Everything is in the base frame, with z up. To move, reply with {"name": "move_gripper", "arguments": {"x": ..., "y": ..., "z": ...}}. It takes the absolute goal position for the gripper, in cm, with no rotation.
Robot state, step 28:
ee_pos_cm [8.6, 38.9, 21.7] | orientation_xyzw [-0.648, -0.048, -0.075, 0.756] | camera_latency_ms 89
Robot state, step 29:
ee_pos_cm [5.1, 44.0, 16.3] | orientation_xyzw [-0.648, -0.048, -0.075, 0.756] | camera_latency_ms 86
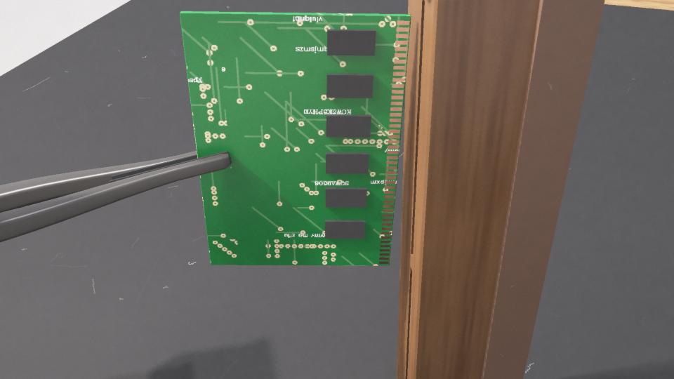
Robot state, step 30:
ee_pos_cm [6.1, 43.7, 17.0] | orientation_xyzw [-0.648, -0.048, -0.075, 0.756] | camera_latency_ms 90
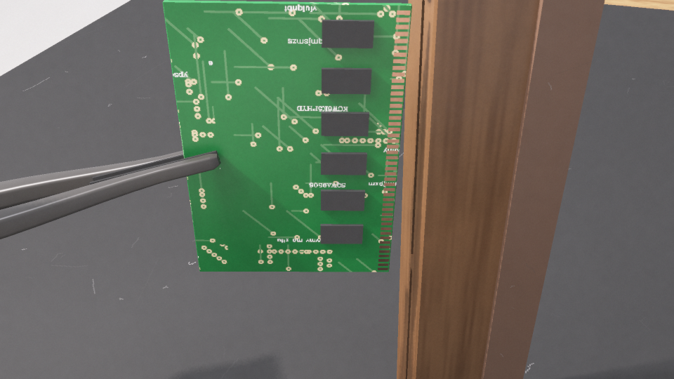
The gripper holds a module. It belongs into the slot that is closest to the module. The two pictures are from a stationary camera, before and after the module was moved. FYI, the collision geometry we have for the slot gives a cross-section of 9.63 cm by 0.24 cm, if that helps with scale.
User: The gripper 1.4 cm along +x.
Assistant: {"name": "move_gripper", "arguments": {"x": 7.5, "y": 43.7, "z": 17.0}}
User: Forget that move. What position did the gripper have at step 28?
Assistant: [8.6, 38.9, 21.7]
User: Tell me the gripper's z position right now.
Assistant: 17.0
